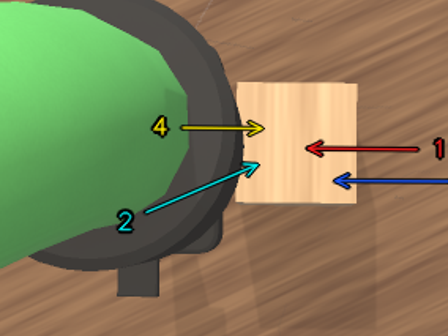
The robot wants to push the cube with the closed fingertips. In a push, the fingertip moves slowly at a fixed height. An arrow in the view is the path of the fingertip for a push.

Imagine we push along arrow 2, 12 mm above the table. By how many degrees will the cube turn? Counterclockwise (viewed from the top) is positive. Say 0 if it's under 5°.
0

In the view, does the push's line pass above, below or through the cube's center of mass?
Through it

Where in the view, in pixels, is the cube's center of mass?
(295, 147)

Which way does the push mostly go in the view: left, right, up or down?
right

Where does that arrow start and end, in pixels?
From (145, 212) to (257, 164)
